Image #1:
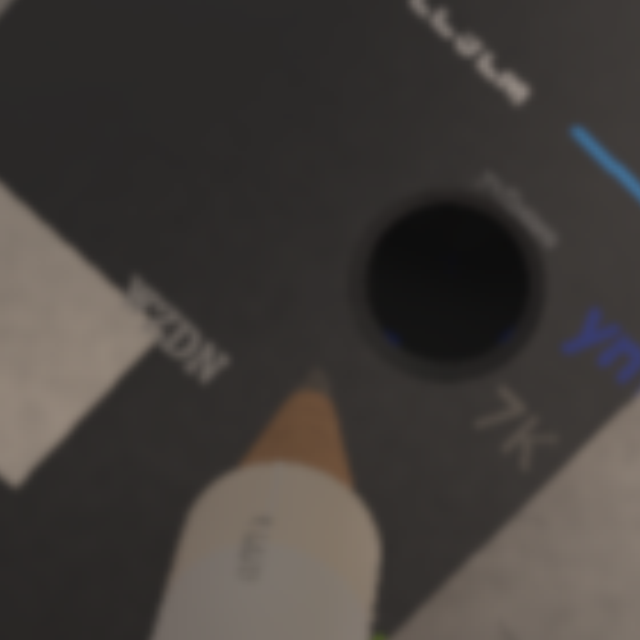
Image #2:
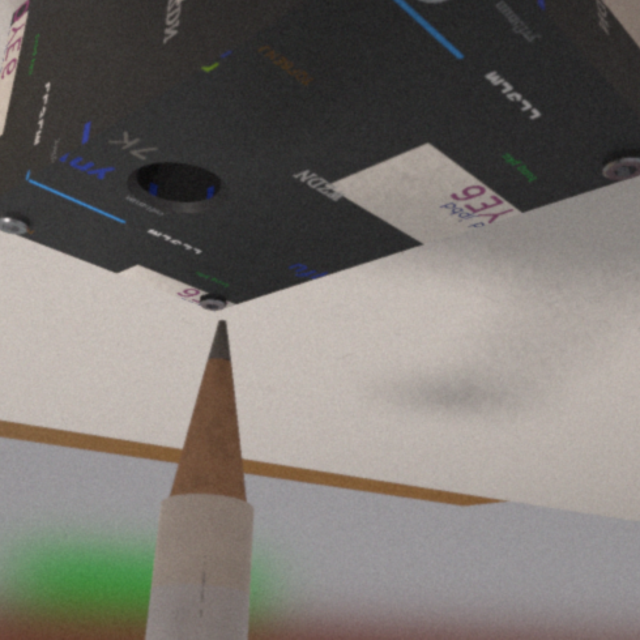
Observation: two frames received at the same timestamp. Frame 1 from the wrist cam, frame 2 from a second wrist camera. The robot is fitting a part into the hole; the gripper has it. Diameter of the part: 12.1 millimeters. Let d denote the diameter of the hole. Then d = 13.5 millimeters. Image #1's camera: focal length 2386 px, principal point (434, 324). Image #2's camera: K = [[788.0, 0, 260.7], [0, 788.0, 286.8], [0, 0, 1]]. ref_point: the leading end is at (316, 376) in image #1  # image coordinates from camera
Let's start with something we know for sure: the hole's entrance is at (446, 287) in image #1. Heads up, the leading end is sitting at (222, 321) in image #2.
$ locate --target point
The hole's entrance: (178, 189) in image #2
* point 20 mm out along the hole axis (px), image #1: (438, 351)
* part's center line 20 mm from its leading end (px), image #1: (291, 500)
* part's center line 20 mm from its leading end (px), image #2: (211, 453)
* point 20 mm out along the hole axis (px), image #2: (165, 306)
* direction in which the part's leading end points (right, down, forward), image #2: [0.05, -0.86, 0.50]
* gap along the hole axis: 22 mm
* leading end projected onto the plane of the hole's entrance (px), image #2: (232, 188)
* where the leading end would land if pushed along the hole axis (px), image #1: (339, 302)

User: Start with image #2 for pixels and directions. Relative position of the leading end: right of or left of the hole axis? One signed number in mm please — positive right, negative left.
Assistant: 9

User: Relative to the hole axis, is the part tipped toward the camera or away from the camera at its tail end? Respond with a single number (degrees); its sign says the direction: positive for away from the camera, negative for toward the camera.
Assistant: -8

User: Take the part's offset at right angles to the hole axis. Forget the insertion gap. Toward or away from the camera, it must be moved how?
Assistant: Away from the camera

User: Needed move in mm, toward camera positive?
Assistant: -2 mm
